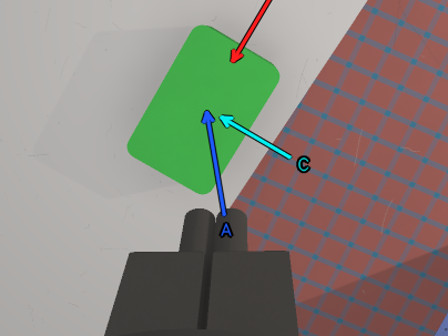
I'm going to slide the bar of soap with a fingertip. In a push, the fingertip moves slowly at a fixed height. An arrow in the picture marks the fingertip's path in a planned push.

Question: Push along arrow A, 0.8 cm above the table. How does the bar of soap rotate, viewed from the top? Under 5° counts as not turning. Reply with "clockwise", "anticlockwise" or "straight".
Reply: clockwise
